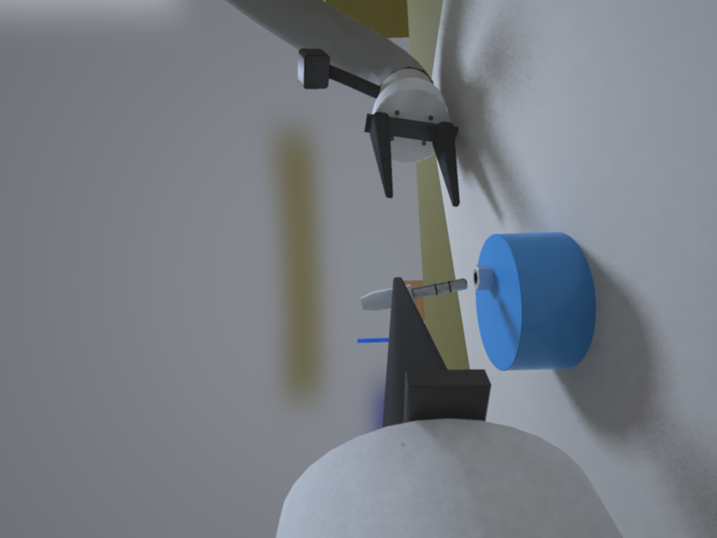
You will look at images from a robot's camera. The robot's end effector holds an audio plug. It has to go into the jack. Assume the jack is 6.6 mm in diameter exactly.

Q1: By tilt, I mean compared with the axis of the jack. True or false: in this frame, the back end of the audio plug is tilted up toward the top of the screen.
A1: False
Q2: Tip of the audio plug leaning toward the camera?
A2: Yes
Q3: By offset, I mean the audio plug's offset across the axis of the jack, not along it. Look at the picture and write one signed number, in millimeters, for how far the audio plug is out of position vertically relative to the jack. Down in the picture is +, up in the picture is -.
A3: +2.8 mm
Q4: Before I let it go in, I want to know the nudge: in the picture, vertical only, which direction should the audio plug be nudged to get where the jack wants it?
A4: Up
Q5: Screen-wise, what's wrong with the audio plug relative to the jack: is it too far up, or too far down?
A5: It's too far down on the screen.
